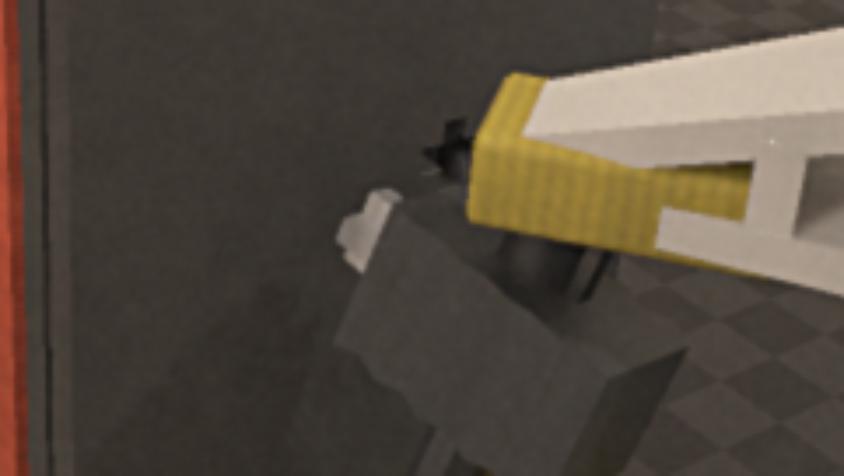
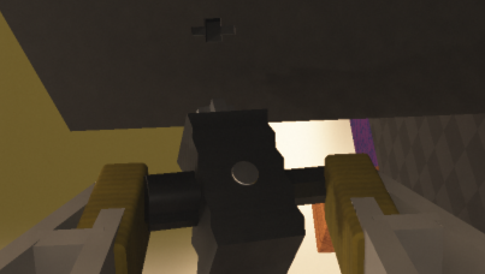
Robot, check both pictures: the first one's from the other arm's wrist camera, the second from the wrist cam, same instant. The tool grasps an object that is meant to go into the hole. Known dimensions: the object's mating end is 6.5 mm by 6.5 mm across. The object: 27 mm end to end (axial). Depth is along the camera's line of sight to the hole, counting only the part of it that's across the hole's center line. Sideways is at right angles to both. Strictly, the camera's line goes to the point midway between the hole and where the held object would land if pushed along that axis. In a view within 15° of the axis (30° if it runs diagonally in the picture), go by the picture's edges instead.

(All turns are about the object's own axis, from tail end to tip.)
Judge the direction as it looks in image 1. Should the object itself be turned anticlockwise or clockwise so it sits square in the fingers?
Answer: anticlockwise
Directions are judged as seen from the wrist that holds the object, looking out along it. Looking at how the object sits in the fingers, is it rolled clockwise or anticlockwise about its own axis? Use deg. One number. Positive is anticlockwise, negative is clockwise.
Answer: -12
